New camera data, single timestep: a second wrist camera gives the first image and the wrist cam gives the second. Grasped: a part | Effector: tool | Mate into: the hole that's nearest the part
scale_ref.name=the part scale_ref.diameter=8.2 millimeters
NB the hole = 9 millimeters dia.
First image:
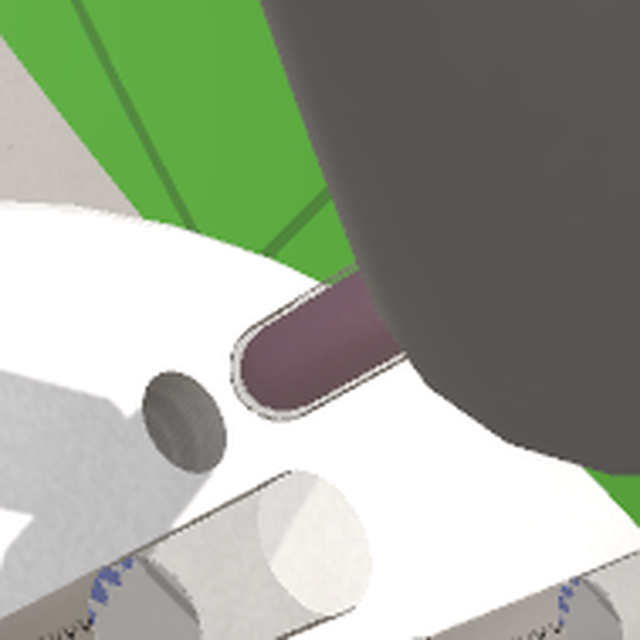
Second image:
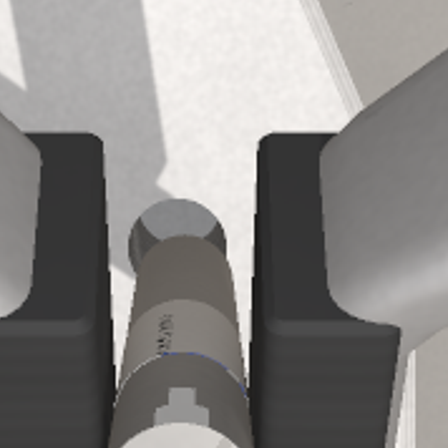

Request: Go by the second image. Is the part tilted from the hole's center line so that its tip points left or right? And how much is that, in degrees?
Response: 0°
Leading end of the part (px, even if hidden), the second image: (184, 274)

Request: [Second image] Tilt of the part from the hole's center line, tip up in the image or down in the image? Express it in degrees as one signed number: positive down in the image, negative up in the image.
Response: 0
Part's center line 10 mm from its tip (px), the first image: (331, 339)
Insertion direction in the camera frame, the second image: [0.00, -0.33, 0.94]
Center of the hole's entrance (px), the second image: (177, 248)
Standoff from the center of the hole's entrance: 0.68 cm
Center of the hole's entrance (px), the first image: (185, 421)
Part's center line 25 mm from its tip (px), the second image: (183, 339)

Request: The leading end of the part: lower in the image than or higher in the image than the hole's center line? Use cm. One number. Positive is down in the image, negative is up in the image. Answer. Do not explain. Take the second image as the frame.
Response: 0.11

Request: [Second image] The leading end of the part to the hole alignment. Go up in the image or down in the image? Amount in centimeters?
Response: 0.11 cm up
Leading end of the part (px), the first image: (248, 388)
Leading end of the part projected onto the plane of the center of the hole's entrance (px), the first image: (195, 419)
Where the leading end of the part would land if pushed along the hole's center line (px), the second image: (185, 260)
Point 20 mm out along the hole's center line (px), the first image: (350, 325)

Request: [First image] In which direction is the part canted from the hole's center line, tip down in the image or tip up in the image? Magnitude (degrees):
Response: 0°

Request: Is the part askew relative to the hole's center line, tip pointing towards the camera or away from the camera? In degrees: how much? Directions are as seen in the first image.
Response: 0°

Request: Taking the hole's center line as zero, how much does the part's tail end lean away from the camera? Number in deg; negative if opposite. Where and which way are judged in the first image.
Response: 0
